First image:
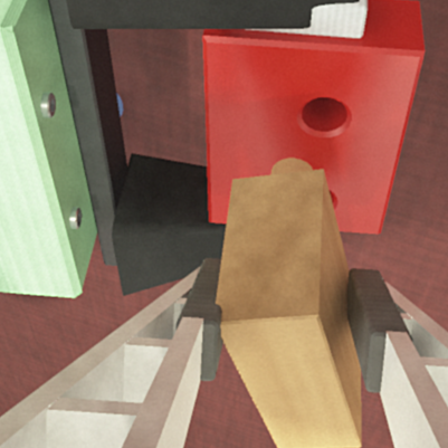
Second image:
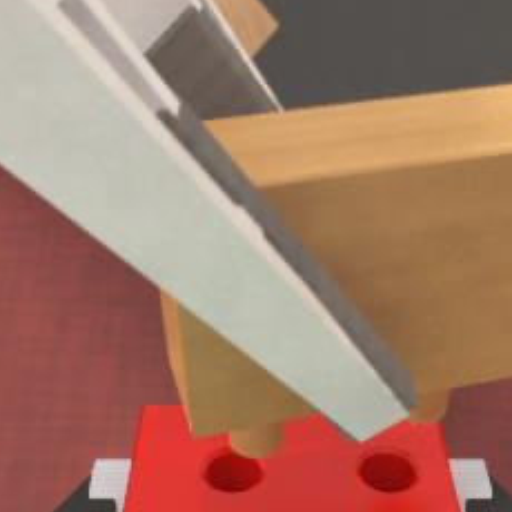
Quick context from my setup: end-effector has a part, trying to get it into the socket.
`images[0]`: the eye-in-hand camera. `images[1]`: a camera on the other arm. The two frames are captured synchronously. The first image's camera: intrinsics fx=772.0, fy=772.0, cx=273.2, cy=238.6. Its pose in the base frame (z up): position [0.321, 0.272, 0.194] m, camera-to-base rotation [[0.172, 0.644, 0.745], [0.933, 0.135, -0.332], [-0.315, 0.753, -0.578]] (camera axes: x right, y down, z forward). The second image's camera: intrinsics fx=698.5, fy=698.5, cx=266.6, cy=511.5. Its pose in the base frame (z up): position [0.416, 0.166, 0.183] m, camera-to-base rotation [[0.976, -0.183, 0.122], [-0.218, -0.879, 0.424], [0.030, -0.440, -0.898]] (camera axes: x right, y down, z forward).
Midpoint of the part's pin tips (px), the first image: (305, 213)
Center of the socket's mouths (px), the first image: (318, 162)
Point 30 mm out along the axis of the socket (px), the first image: (316, 271)
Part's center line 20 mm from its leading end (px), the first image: (301, 289)
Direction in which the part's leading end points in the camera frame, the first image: [0.07, -0.77, 0.63]
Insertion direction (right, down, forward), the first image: [0.05, -0.78, 0.62]
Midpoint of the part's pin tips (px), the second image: (339, 424)
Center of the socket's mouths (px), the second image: (310, 468)
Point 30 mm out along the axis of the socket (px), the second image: (321, 316)
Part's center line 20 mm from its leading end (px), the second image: (349, 314)
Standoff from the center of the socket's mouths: 12.1 mm
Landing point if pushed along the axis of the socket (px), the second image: (333, 478)
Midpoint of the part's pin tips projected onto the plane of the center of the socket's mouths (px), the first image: (306, 173)
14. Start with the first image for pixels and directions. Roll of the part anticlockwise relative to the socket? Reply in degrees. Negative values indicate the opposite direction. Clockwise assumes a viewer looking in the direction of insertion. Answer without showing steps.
16
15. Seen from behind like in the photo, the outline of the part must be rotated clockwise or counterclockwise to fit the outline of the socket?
clockwise
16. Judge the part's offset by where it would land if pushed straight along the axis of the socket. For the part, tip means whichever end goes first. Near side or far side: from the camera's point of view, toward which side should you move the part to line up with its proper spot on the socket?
Near side
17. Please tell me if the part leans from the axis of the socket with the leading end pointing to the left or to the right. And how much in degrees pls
1° right
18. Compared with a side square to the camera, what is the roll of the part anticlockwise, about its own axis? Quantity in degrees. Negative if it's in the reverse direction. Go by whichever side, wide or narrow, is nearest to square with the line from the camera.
13
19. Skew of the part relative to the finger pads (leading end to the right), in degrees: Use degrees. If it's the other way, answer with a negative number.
1
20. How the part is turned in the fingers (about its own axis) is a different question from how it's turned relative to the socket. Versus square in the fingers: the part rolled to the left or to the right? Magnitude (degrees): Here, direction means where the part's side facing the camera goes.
16° left
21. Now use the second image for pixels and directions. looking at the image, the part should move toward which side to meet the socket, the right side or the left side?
the left side
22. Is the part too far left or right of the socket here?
right
